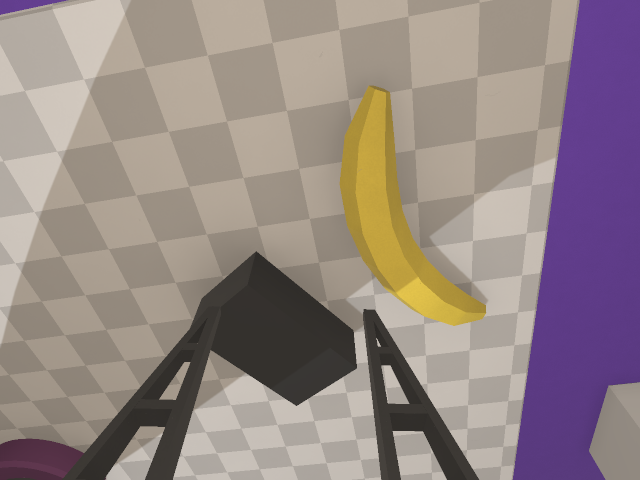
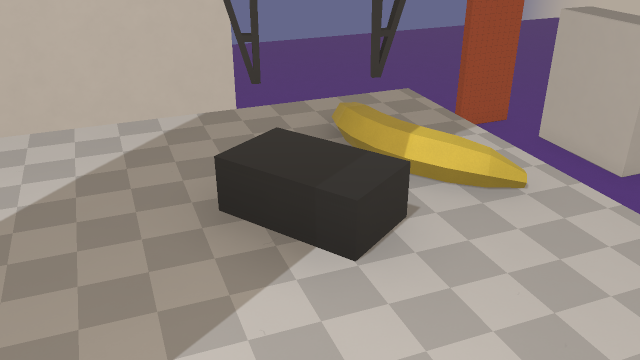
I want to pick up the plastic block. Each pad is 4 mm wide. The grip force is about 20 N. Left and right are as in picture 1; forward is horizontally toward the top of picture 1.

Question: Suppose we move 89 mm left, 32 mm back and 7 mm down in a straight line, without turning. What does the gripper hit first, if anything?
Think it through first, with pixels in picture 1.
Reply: Path of the gripper's tip: [291, 311] to [109, 352]
Height above the table: 53 mm to 46 mm
Nothing is in the way.
Answer: Nothing
